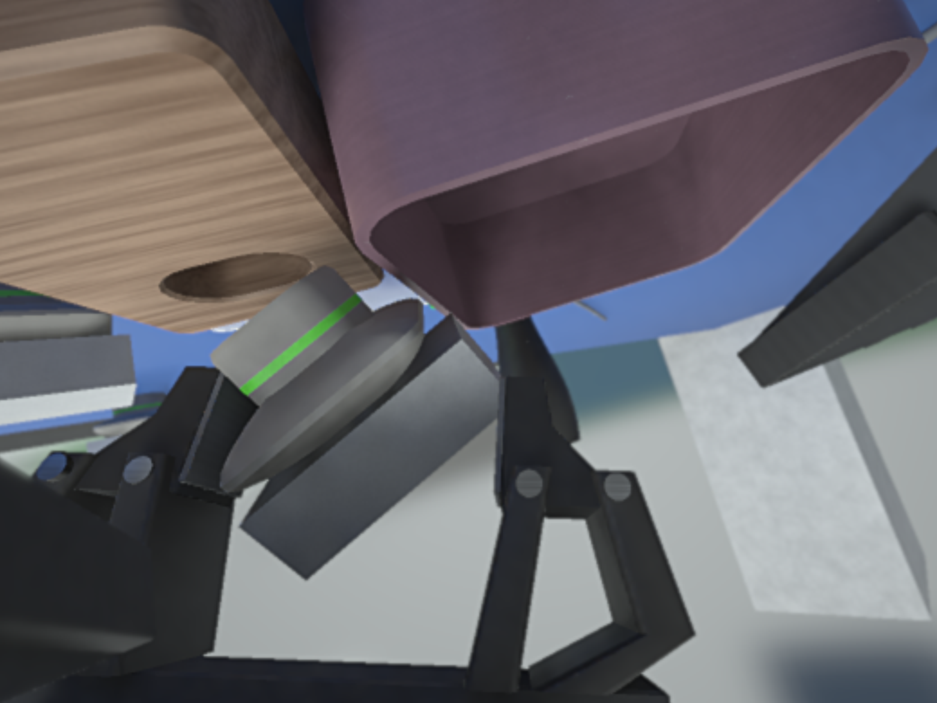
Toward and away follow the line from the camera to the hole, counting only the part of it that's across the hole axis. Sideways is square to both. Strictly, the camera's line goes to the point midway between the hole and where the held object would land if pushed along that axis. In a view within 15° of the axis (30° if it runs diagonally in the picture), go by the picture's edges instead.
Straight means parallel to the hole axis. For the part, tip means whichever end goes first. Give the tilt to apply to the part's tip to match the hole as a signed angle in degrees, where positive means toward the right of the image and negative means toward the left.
+33°

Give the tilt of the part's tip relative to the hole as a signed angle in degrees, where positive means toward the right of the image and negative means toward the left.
-33°

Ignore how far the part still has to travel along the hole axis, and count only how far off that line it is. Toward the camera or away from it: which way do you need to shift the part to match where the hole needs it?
Away

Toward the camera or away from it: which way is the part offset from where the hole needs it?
Toward

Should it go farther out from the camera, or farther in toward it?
Farther out from the camera, 22.1 mm.

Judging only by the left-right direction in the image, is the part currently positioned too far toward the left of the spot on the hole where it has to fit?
No

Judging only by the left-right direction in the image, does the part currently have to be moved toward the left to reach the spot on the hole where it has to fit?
Yes

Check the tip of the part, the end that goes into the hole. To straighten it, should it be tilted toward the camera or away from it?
Away from it

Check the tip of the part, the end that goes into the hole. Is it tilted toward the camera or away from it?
Toward the camera

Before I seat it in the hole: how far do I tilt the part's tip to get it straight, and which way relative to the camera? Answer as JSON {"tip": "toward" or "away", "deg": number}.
{"tip": "away", "deg": 13}
